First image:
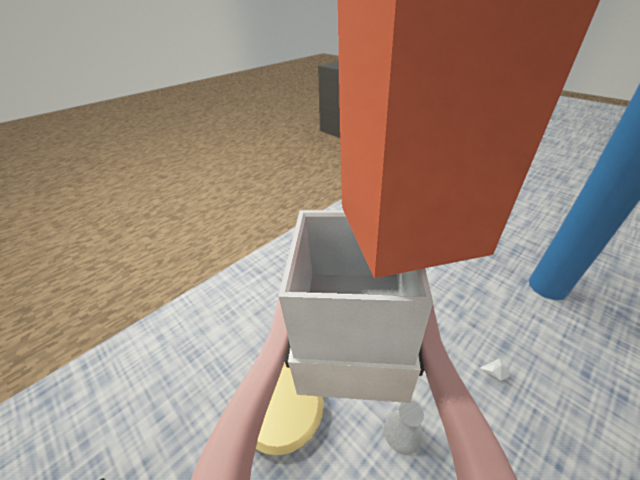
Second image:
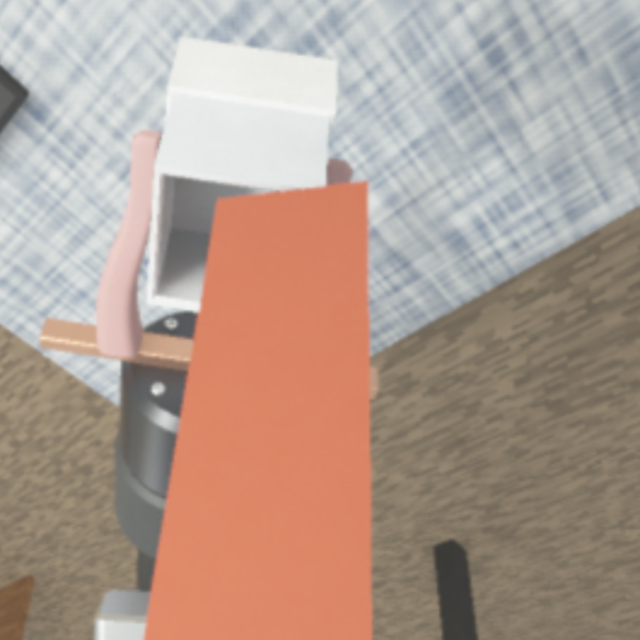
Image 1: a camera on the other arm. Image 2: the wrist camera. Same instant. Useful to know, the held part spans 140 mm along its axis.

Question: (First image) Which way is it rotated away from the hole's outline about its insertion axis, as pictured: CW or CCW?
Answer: CCW
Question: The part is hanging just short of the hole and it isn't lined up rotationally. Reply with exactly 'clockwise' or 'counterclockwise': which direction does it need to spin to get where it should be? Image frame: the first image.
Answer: clockwise
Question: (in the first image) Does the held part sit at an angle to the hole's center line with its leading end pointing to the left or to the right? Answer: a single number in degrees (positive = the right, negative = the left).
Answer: 0
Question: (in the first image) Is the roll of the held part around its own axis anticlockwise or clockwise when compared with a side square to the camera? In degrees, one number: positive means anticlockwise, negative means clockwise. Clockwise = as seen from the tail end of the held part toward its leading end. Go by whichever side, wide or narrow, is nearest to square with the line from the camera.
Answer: 29
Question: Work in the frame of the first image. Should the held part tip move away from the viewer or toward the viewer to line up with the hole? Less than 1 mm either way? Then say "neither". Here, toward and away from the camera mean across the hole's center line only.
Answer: toward
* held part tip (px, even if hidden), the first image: [408, 231]
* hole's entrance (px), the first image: [354, 247]
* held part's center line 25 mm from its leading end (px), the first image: [419, 159]
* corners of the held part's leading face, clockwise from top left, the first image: [345, 211], [431, 197], [485, 256], [376, 277]
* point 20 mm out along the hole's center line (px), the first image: [354, 194]
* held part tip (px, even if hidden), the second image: [296, 251]
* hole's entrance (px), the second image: [227, 253]
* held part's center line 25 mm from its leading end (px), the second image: [291, 317]
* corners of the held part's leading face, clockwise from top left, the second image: [223, 200], [362, 183], [362, 297], [241, 308]
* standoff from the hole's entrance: 2.6 mm
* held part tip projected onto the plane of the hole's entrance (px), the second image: [296, 245]
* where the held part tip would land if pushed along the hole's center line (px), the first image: [407, 237]
